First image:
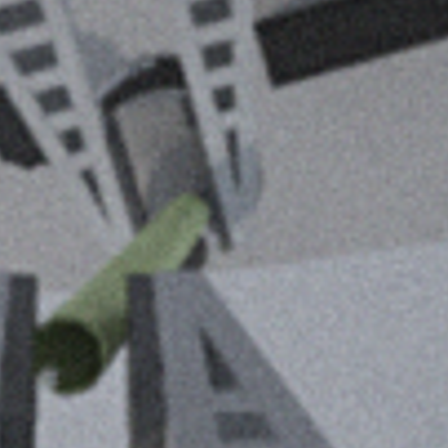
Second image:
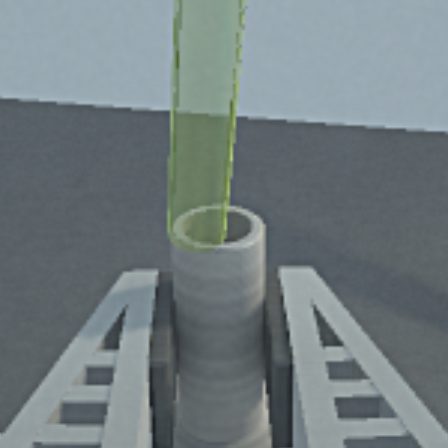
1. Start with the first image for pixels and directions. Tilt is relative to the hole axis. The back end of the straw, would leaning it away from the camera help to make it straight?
Yes
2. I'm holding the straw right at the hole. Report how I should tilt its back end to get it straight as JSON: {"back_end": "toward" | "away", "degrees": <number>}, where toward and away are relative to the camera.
{"back_end": "away", "degrees": 17}
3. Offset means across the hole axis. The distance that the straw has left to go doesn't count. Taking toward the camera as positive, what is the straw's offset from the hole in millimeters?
8.1 mm
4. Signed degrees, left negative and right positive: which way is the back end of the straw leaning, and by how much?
-5°
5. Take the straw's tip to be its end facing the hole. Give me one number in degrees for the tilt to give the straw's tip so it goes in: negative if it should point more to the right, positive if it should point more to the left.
+5°
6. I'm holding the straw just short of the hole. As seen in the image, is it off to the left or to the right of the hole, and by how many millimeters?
To the right, 1.7 mm
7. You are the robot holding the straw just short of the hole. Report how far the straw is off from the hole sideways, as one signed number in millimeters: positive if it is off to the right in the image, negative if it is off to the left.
+1.7 mm
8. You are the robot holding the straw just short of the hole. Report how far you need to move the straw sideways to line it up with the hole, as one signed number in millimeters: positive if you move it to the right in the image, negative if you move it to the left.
-1.7 mm
